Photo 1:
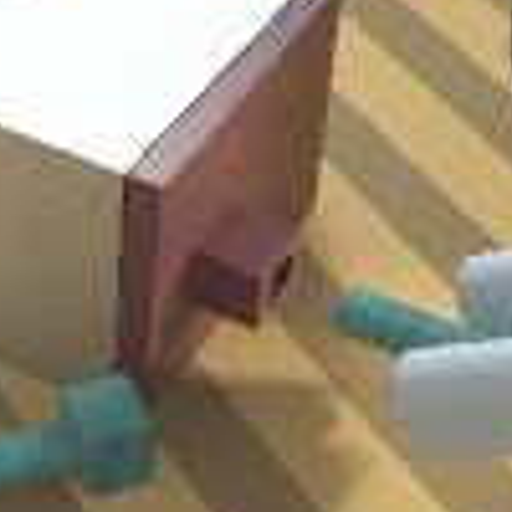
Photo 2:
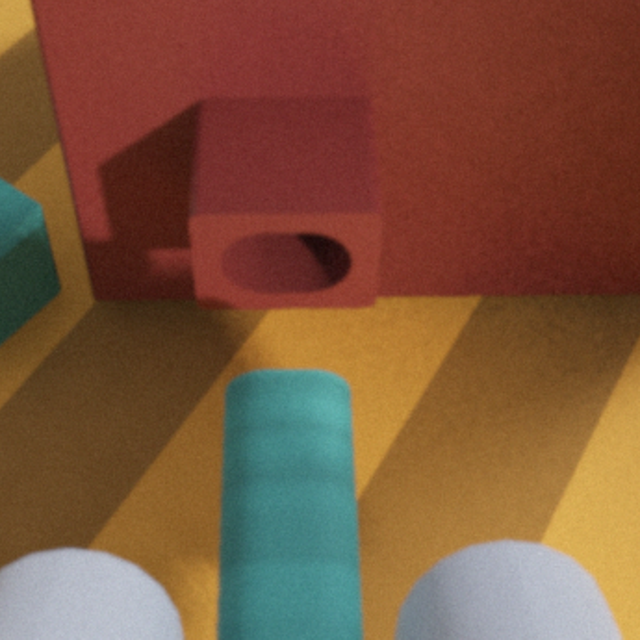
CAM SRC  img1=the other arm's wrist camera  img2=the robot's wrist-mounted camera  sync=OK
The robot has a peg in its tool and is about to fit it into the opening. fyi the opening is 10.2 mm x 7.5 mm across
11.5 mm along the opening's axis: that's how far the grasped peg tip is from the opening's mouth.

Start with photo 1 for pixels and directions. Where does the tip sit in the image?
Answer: [344, 307]
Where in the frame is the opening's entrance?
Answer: [279, 280]
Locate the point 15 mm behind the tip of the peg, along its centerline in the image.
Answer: [431, 341]
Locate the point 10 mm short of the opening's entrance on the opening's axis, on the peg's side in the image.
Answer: [336, 302]
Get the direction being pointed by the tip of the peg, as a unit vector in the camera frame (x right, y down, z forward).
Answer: [-0.87, -0.31, 0.37]
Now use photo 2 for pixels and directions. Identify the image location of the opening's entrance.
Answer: [286, 264]
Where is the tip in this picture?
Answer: [288, 393]
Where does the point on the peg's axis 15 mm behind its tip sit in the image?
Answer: [289, 599]
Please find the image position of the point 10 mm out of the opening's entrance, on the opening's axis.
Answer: [287, 372]
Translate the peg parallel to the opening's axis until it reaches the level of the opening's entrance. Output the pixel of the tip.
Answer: [286, 267]
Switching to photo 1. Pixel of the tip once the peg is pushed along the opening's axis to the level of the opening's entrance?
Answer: [279, 282]
